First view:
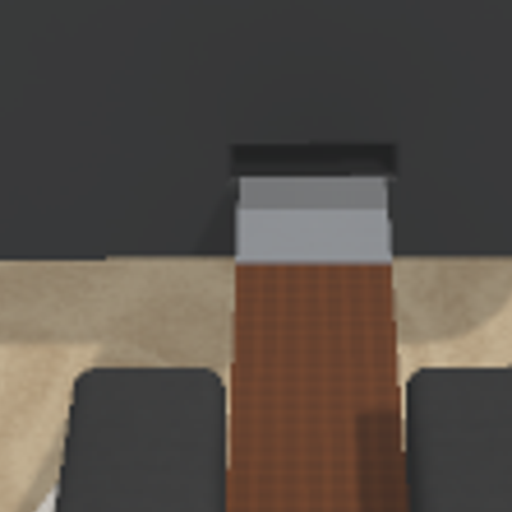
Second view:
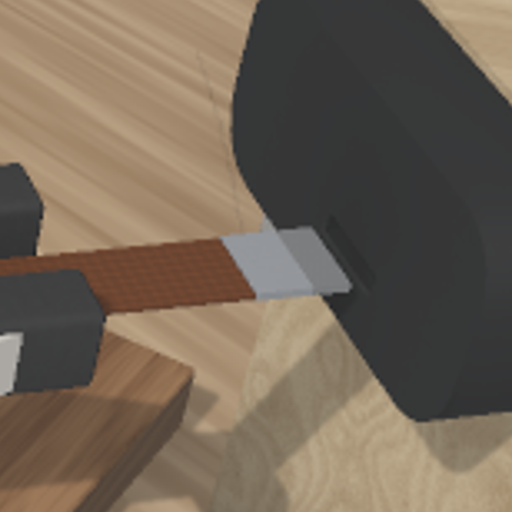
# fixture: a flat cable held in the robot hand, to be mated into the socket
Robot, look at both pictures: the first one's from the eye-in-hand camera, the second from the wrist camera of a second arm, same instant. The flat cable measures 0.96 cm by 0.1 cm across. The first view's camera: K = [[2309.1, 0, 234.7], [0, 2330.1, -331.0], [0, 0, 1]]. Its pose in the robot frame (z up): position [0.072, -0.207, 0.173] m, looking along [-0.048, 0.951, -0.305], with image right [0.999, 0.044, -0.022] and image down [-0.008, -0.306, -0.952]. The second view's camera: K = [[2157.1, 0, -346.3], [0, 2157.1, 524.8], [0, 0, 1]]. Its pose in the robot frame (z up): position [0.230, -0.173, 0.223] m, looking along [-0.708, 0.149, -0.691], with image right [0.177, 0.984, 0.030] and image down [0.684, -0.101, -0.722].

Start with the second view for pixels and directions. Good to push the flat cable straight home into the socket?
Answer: Yes. It's lined up and straight, so guide it straight in.
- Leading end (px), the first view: [312, 183]
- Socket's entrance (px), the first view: [312, 162]
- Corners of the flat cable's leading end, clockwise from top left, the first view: [239, 177], [385, 176], [385, 189], [240, 190]
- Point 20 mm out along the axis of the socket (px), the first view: [315, 336]
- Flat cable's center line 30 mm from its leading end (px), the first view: [316, 473]
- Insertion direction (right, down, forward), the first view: [0.03, -0.31, 0.95]
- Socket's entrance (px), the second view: [347, 253]
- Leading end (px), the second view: [329, 258]
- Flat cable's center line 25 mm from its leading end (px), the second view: [95, 282]
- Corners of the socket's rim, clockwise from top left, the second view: [328, 212], [374, 276], [368, 295], [322, 230]
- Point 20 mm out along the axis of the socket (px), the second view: [161, 272]
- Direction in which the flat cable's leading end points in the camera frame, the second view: [0.98, -0.11, 0.16]
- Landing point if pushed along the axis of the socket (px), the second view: [346, 257]
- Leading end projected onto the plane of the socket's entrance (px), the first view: [312, 169]
